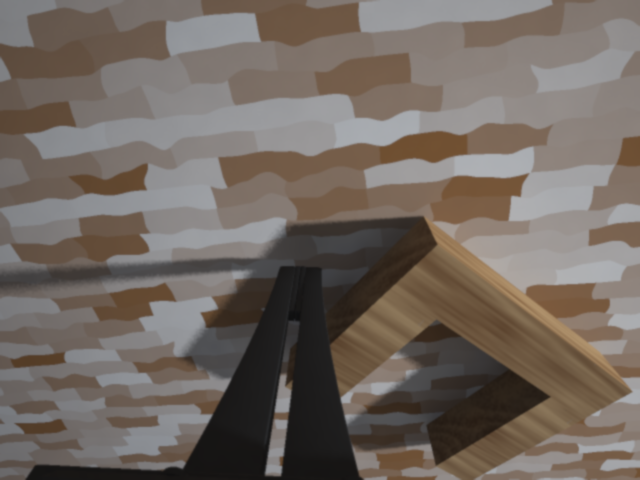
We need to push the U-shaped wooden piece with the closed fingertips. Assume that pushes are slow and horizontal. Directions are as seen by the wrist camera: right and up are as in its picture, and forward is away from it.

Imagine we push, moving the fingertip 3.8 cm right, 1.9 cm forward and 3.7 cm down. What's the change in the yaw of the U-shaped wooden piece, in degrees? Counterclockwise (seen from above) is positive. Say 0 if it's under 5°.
10
